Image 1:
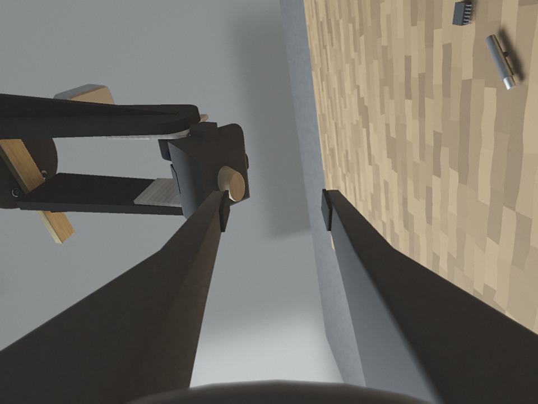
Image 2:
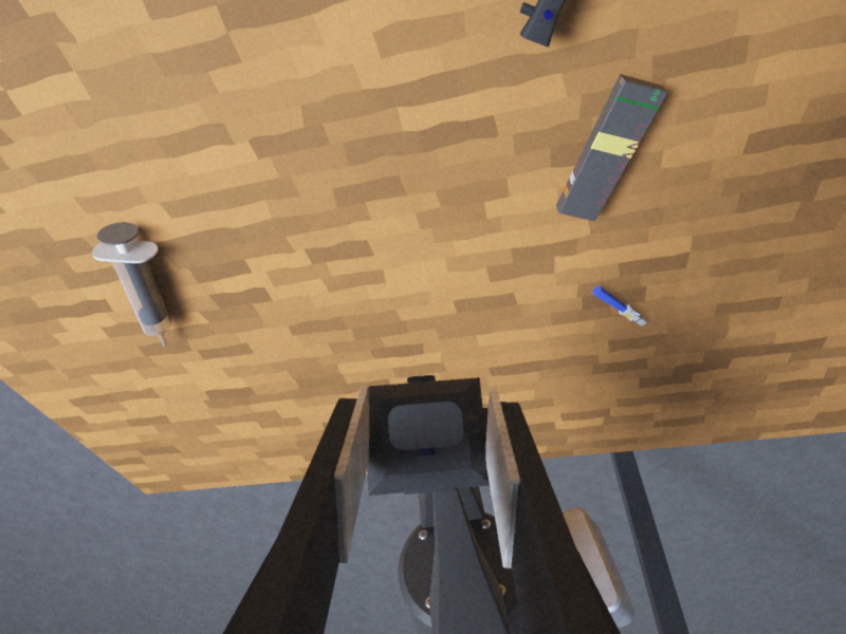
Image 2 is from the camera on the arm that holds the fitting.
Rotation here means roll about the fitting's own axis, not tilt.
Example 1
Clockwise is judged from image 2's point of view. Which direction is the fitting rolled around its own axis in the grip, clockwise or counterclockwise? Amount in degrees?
counterclockwise, 6°
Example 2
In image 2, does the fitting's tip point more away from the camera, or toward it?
away
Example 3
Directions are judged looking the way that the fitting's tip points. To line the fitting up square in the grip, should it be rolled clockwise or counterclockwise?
clockwise
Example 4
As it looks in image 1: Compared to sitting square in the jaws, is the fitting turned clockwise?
yes
